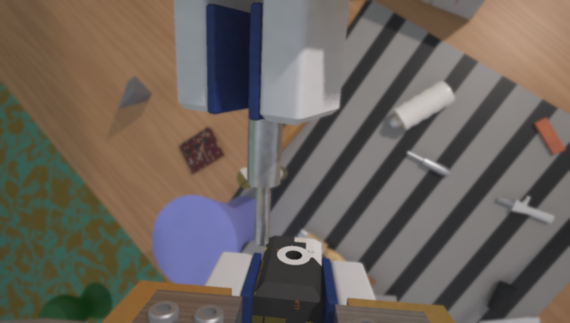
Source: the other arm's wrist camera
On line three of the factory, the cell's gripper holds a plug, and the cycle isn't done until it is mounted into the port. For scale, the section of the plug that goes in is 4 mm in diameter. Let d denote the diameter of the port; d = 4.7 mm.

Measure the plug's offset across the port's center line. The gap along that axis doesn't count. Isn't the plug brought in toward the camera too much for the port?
No
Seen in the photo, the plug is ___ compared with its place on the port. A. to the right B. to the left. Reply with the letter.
B
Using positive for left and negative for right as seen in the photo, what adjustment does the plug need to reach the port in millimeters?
-9.0 mm
